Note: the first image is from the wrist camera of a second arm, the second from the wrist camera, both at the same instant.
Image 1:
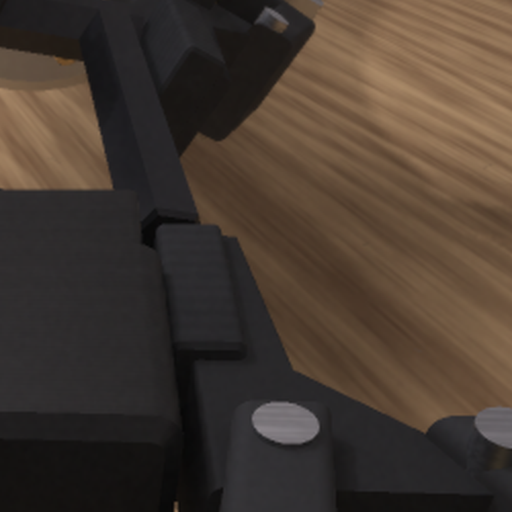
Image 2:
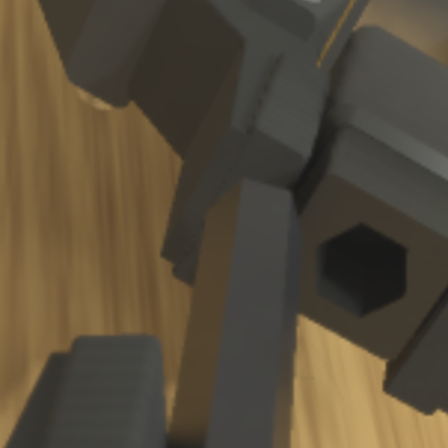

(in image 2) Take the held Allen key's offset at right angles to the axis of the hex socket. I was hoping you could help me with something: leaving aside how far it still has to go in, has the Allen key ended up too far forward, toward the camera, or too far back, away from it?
forward

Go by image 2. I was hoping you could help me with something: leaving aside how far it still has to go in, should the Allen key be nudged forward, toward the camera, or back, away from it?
back

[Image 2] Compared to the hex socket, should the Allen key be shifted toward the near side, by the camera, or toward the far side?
Toward the far side, 2.6 mm.

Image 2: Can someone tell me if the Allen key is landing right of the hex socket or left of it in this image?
It's landing left of it.

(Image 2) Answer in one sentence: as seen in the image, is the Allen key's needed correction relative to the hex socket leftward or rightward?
Its needed correction is rightward.

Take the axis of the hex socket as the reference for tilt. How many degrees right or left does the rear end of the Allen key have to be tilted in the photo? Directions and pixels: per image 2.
6° left.

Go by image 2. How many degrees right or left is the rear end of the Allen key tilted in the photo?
6° right.

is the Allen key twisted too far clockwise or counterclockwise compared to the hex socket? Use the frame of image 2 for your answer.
counterclockwise

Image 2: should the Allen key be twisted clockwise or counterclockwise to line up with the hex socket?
clockwise
